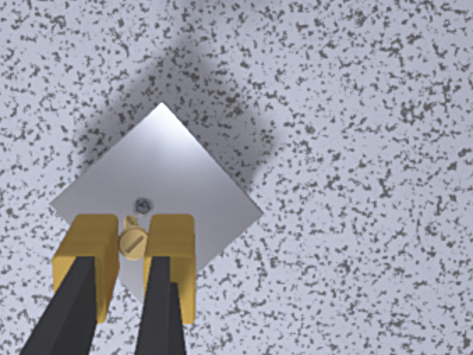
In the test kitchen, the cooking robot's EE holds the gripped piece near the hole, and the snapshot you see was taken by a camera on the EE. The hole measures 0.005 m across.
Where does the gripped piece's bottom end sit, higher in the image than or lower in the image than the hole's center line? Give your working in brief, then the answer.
Tip at (130, 221), hole at (142, 206)
Gap along the axis ≈ 11.8 mm
Pushed straight in, it lands at (134, 212)
Its miss has a component of 6.1 px down in the image
Scale that way ≈ 3.33 px/mm
Offset = 6.1 / 3.33 = 1.8 mm
Final answer: lower
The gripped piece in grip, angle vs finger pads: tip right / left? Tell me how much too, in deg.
8° left
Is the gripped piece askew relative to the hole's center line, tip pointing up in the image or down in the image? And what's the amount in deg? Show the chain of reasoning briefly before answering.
Tip at (130, 221)
20 mm back along its center line: (133, 239)
If it were straight, that would be at (121, 240)
The difference has a component of 1.3 px up in the image
At about 4.15 px/mm, that's 1.3 / 4.15 = 0.3 mm
Its back end leans asin(0.3 / 20) = 1° that way, so its tip points down in the image
Final answer: 1° down
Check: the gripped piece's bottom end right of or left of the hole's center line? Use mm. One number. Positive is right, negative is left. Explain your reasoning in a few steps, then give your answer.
Tip at (130, 221), hole at (142, 206)
Gap along the axis ≈ 11.8 mm
Pushed straight in, it lands at (134, 212)
Its miss has a component of 8.3 px left
Scale that way ≈ 3.37 px/mm
Offset = 8.3 / 3.37 = 2.5 mm
Final answer: -2.5
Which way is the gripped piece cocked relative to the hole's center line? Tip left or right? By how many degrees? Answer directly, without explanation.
8° left
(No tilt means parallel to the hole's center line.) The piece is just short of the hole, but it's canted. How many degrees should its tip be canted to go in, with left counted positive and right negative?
-8°
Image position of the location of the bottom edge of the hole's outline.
(143, 214)
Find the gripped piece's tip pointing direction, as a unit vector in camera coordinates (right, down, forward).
[-0.13, -0.04, 0.99]
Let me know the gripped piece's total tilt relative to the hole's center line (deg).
8
